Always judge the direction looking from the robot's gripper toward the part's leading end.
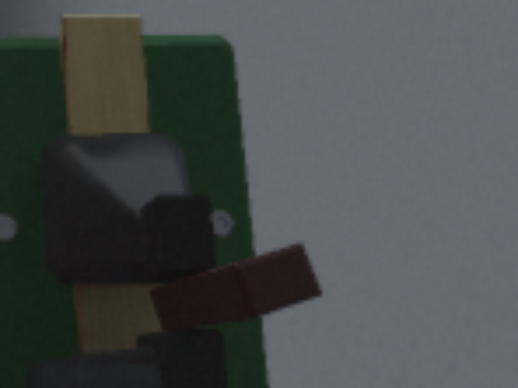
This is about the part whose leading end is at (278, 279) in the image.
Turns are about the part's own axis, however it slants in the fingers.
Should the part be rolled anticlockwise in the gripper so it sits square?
Yes
